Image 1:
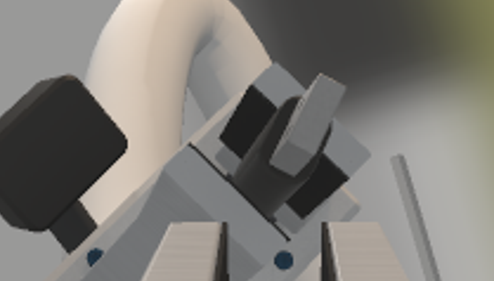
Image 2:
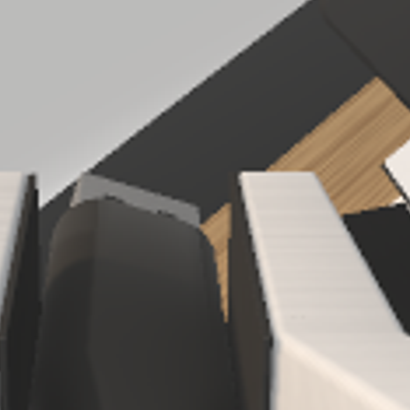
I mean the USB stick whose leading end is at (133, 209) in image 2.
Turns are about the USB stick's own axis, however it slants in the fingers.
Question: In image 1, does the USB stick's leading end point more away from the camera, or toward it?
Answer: Toward
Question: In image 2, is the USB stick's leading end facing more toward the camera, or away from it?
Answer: Away
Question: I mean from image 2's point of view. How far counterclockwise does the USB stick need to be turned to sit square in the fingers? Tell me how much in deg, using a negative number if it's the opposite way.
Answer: 18
